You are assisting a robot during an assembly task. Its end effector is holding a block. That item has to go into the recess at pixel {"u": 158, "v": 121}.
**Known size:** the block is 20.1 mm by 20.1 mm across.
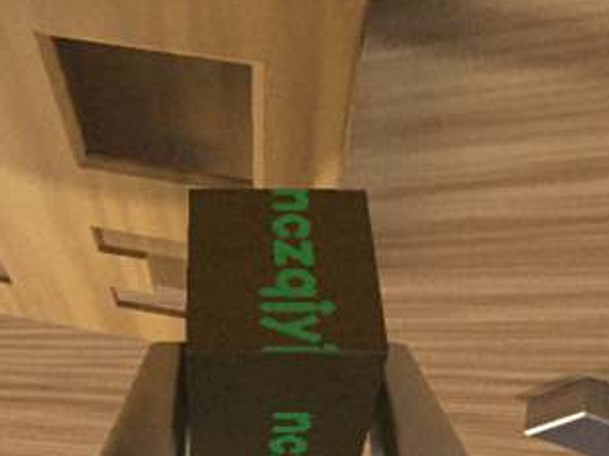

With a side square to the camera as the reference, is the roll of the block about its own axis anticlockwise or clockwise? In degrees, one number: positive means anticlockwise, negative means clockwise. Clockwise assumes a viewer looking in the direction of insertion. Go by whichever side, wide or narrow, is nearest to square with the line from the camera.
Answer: -6
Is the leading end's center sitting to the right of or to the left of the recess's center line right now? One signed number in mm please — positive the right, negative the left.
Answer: 17.8
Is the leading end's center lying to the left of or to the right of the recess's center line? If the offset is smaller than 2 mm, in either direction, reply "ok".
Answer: Right
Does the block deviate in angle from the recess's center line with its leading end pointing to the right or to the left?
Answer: Left
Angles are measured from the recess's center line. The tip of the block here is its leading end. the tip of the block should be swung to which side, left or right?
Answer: right
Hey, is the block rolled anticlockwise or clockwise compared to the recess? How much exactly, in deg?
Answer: Clockwise, 1 deg
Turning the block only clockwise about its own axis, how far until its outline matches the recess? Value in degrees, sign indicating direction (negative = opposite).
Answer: -1
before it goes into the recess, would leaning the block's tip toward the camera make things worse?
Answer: no
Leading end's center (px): [272, 251]
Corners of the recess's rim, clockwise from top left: [47, 40], [250, 70], [252, 189], [84, 162]
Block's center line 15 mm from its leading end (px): [277, 345]
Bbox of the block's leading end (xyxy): [189, 186, 365, 307]
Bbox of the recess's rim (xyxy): [47, 40, 252, 189]
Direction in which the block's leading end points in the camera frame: [0.00, -0.81, 0.58]
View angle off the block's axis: 44 deg
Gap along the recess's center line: 14.7 mm
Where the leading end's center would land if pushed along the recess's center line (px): [294, 151]
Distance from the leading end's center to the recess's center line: 17.8 mm
